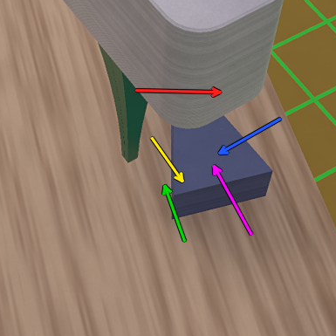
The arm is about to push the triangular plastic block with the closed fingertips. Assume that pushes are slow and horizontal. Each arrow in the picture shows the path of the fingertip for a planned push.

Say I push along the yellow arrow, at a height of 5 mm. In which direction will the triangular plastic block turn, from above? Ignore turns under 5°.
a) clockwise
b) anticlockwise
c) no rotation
b
